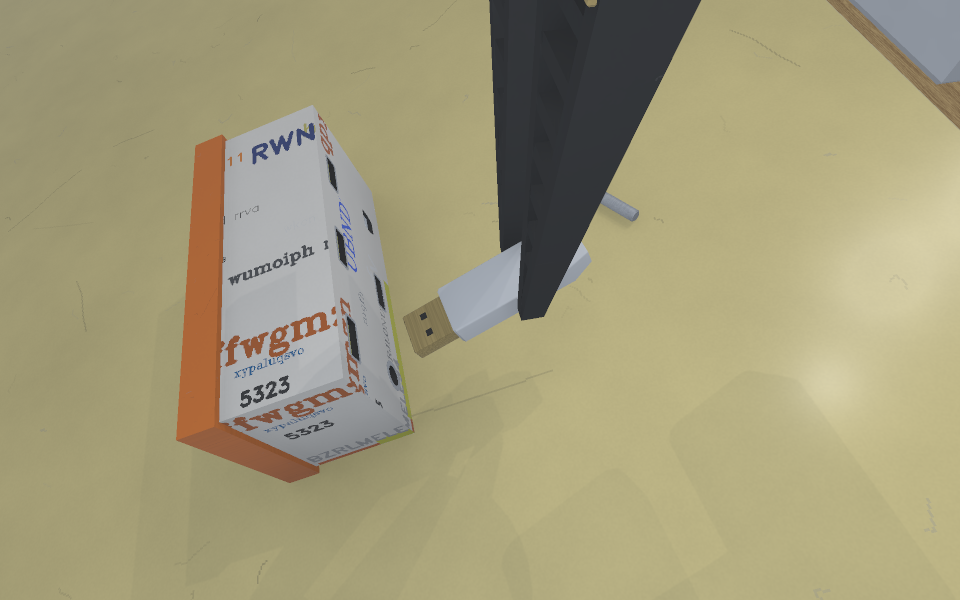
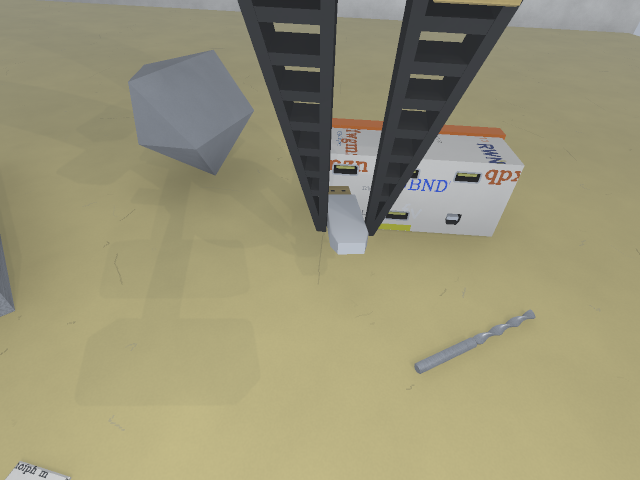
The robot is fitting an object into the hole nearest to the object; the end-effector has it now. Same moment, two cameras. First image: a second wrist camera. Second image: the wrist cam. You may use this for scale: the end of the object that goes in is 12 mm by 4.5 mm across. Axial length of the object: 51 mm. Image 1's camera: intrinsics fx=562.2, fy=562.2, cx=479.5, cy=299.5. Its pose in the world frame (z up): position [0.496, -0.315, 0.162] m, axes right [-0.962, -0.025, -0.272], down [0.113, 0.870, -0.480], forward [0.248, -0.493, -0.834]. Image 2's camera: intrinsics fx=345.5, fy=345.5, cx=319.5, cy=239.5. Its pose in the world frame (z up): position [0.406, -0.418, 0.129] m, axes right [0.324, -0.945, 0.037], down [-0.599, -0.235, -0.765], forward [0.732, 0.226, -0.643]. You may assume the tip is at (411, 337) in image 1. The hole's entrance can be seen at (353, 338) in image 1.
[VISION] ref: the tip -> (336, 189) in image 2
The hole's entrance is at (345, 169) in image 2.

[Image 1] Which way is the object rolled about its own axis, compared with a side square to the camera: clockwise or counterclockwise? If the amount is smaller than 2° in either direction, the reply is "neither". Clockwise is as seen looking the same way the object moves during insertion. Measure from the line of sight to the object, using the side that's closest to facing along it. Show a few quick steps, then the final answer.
Across its tip, its midline runs from (405, 320) to (418, 355)
Square to the camera, that would run from (400, 318) to (423, 357)
So it's rolled about 34° clockwise
So: Clockwise
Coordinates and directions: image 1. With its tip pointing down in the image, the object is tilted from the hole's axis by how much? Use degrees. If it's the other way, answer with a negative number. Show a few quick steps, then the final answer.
Tip at (411, 337)
30 mm back along its center line: (509, 282)
If it were straight, that would be at (517, 299)
The difference has a component of 19.0 px up in the image
At about 3.82 px/mm, that's 19.0 / 3.82 = 5.0 mm
Its tail end leans asin(5.0 / 30) = 10° that way, so its tip points down in the image
So: 10
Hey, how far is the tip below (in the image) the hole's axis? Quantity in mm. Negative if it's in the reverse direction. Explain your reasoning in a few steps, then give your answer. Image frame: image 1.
Tip at (411, 337), hole at (353, 338)
Gap along the axis ≈ 15.2 mm
Pushed straight in, it lands at (360, 356)
Its miss has a component of 19.4 px down in the image
Scale that way ≈ 3.7 px/mm
Offset = 19.4 / 3.7 = 5.2 mm
So: 5.2
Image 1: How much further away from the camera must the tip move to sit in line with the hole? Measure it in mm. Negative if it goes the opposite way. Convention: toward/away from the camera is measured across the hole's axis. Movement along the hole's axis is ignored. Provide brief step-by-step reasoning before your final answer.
Image 1: tip at (411, 337), hole at (353, 338)
Image 2: tip at (336, 189), hole at (345, 169)
Let g be the gap along the axis, d the offset away from image 1's camera, and s the offset downward in image 1
s ≈ 5.2 mm
In image 1 it looks 14.5 mm out along the axis: 0.94 g + 0.33 d - 0.01 s = 14.5
In image 2 it looks 9.9 mm out along the axis: 0.47 g + 0.77 d + 0.42 s = 9.9
Solving: g = 15.2 mm, d = 0.7 mm
So: -0.7
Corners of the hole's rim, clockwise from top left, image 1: (346, 315), (354, 323), (359, 362), (351, 354)
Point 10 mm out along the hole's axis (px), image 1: (387, 326)
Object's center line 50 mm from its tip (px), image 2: (351, 247)
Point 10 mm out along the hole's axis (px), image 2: (345, 179)
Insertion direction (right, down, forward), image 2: [0.06, -0.64, 0.77]
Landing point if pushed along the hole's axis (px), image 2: (337, 174)
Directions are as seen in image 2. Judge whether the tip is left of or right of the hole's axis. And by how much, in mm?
Left, 4.2 mm
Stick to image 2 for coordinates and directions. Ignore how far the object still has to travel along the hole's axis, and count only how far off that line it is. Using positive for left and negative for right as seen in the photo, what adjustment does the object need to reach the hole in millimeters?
-4.2 mm
